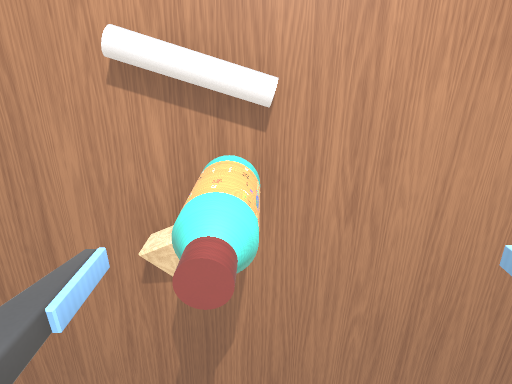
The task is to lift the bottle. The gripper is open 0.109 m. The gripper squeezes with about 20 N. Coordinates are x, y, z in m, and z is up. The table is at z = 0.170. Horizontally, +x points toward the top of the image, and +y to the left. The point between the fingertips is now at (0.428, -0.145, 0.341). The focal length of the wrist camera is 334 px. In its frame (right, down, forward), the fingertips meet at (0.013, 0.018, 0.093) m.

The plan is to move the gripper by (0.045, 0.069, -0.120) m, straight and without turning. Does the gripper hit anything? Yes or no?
No

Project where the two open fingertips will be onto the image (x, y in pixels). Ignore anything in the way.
(66, 71) and (258, 67)

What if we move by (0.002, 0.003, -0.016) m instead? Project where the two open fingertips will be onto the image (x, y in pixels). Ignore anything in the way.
(120, 225) and (461, 222)

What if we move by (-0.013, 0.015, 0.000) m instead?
(65, 294) and (435, 293)

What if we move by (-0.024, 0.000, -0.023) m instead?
(144, 277) and (441, 276)
